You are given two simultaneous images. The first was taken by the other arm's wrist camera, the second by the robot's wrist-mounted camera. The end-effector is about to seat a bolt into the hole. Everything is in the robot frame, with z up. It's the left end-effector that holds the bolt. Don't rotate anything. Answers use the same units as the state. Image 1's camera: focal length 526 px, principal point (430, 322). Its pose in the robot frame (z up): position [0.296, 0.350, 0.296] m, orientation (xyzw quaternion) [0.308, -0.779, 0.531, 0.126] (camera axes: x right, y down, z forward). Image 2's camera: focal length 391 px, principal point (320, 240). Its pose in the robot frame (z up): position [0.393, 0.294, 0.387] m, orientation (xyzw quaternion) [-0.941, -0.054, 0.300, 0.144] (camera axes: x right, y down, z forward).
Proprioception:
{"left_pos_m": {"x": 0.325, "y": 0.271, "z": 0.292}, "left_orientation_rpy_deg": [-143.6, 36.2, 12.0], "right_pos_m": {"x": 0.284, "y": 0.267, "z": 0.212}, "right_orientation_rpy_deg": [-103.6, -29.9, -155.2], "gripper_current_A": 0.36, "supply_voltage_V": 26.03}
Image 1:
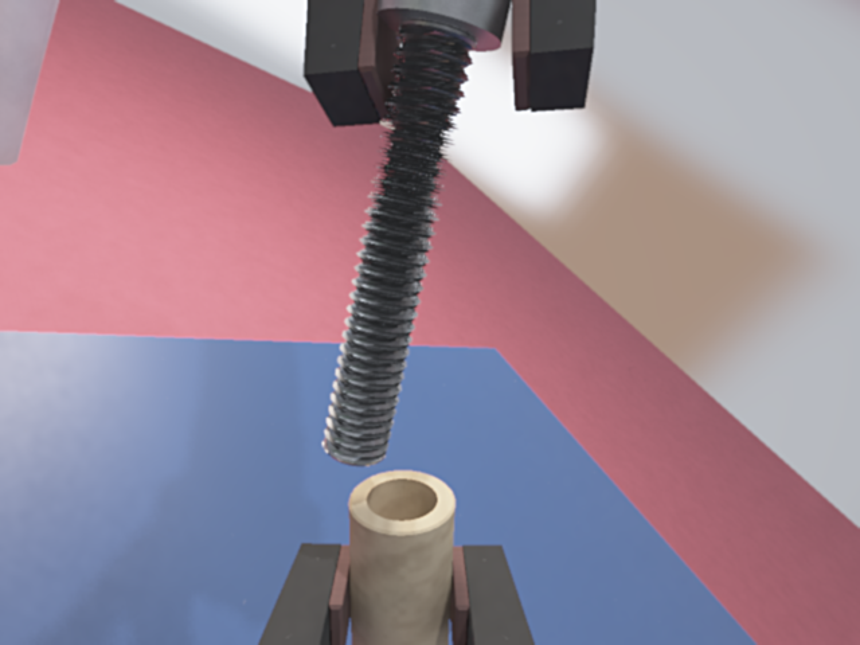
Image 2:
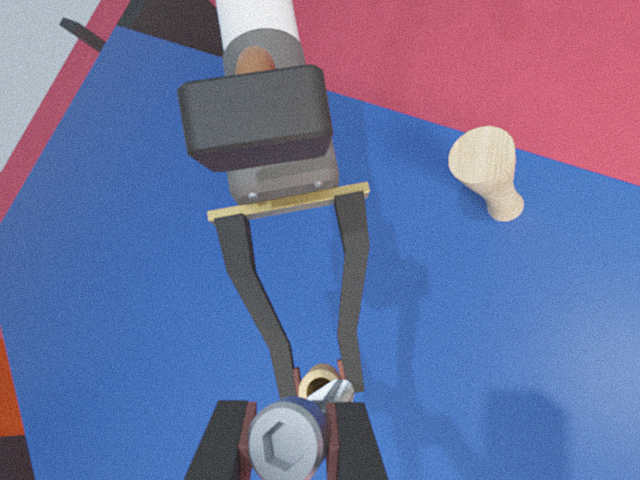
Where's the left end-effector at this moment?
{"x": 0.325, "y": 0.271, "z": 0.292}

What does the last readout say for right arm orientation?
[-103.6, -29.9, -155.2]
